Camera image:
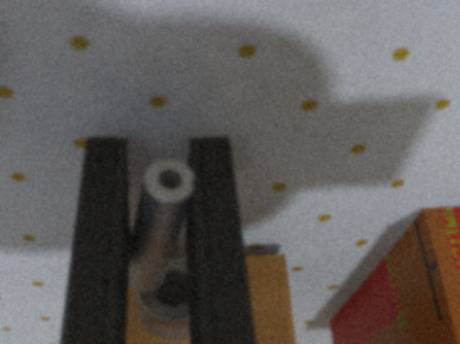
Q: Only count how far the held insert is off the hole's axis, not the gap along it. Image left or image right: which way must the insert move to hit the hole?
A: Image right
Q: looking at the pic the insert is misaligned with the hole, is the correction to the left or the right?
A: to the right
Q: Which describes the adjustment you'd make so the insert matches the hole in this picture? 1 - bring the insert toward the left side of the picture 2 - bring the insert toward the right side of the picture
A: 2
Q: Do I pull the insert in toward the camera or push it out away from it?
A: Pull it in toward the camera, 1.0 mm.
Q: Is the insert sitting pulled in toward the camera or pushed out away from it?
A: Pushed out away from the camera, 1.0 mm.
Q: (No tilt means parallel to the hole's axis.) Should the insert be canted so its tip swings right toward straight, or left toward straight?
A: Right
